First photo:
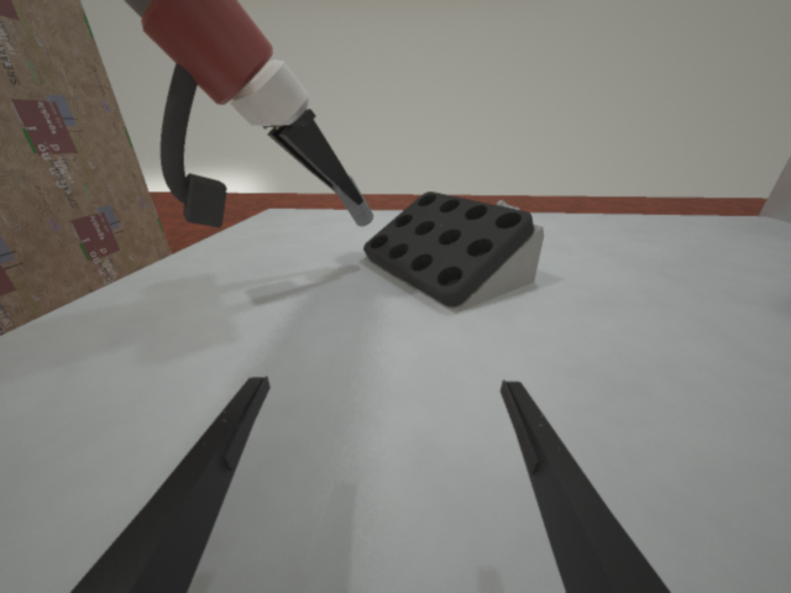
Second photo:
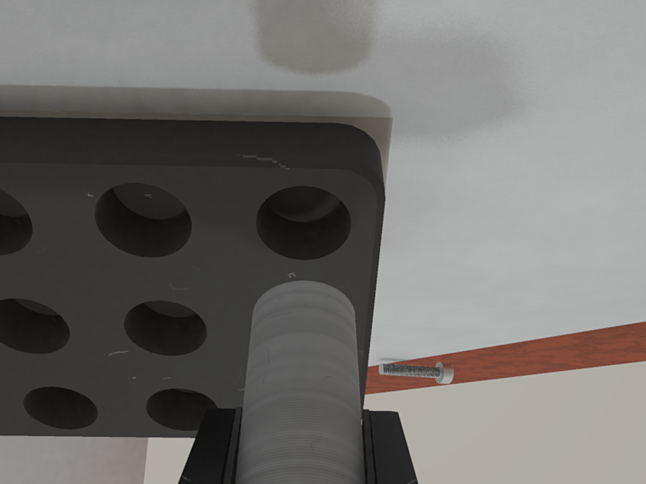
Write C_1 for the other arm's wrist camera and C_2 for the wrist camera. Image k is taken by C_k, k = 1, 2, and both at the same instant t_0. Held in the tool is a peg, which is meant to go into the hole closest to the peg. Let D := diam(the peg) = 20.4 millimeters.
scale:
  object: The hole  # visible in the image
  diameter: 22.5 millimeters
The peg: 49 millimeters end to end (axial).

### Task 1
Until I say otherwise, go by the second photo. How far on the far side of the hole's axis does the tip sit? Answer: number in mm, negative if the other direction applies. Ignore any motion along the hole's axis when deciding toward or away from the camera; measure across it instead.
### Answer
0
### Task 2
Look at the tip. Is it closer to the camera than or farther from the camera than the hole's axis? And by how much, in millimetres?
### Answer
0 mm
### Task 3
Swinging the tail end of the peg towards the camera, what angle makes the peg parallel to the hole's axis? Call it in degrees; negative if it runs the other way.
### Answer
-0.4
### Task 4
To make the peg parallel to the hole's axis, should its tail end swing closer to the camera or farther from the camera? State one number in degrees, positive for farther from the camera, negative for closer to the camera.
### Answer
0.4
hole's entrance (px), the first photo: (379, 241)
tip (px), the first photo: (366, 221)
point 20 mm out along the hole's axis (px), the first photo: (370, 227)
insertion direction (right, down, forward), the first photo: [0.41, 0.64, 0.65]
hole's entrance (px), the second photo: (303, 224)
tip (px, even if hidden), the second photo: (304, 310)
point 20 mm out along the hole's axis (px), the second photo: (301, 284)
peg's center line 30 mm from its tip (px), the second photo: (301, 441)
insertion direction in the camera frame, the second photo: [0.00, -0.65, 0.76]
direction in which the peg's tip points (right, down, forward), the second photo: [-0.01, -0.64, 0.77]
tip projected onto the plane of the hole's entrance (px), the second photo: (306, 223)
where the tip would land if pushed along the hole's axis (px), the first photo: (378, 241)
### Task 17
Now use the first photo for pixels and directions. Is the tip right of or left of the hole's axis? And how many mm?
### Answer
left, 1 mm
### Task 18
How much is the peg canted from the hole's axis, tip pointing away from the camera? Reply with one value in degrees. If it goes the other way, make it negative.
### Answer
-0.3
